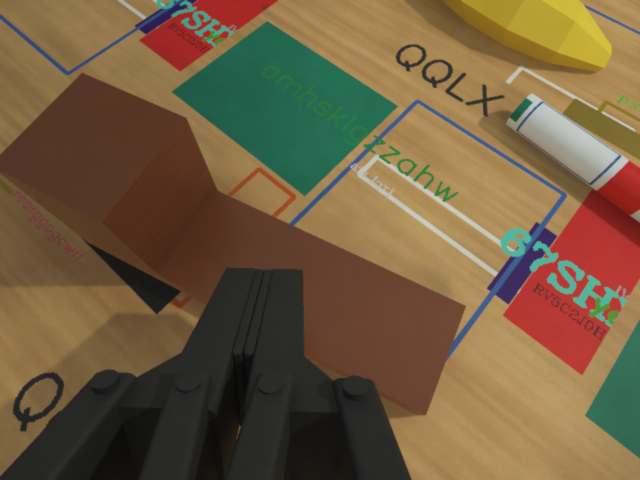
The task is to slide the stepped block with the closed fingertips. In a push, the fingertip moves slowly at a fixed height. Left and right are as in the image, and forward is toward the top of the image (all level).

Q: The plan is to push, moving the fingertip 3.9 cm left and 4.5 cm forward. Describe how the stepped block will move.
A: It slides along with almost no turn.

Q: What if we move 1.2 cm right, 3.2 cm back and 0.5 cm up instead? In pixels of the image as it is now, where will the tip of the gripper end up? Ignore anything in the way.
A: [307, 423]

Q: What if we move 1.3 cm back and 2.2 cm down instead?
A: [271, 358]
